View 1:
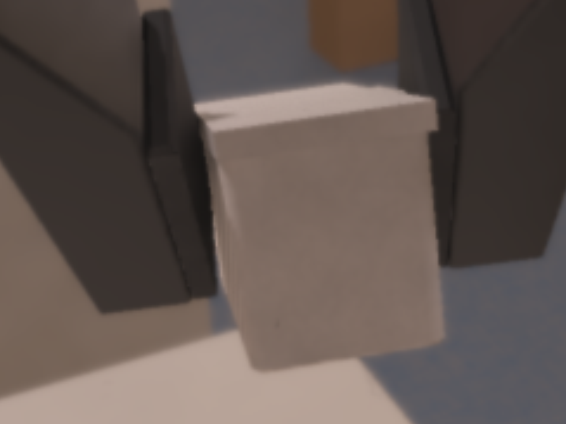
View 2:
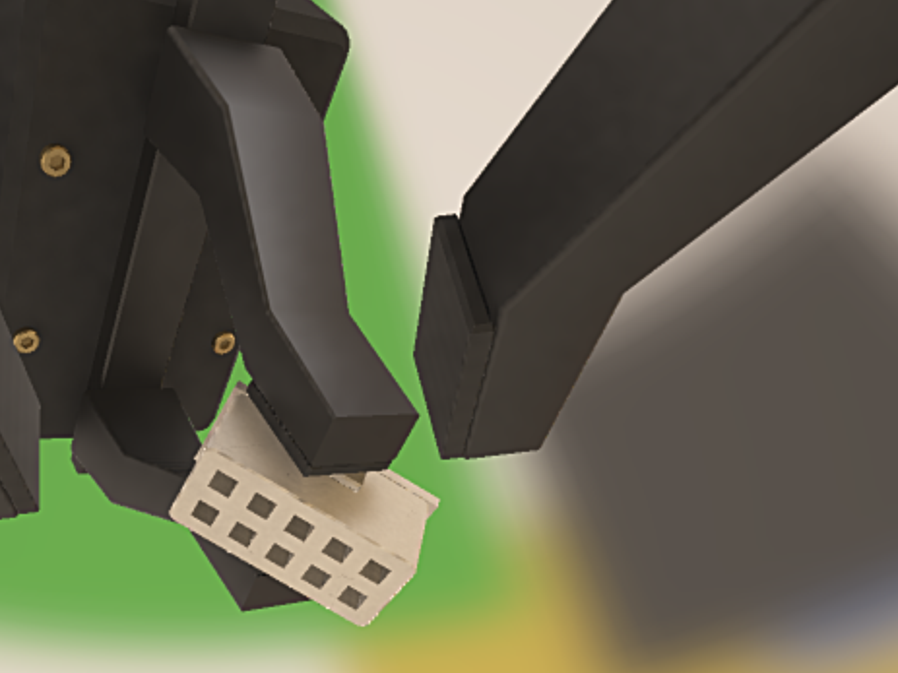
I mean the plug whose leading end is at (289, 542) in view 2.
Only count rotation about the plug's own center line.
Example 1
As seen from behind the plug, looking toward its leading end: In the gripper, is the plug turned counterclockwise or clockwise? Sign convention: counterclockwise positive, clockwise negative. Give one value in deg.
7.5
